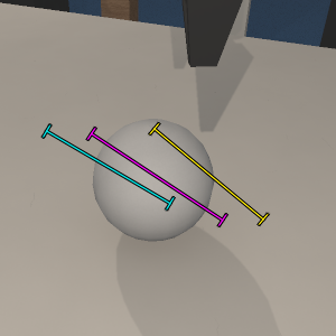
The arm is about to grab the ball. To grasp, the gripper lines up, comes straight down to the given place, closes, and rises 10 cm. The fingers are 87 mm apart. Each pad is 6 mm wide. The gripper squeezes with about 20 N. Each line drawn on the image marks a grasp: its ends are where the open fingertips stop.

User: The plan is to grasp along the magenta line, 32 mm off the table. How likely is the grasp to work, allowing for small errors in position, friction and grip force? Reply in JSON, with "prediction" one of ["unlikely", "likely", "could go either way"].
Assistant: {"prediction": "likely"}
